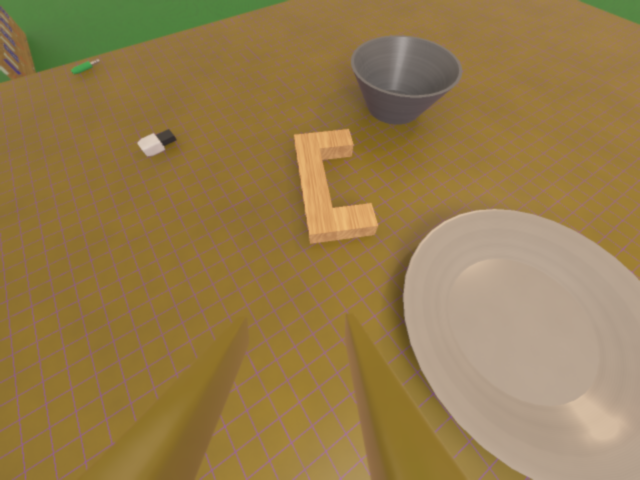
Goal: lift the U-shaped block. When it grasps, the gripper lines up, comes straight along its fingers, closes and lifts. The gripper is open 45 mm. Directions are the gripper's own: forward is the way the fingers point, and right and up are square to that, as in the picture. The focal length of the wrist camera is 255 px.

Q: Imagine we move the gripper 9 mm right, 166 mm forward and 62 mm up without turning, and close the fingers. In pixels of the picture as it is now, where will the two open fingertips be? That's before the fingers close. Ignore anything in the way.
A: (292, 188) and (335, 187)

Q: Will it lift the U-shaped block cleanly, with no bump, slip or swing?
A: Yes

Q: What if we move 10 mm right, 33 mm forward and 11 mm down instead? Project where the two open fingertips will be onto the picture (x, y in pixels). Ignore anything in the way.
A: (280, 314) and (355, 313)

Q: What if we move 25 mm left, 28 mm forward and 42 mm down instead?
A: (224, 367) and (298, 365)
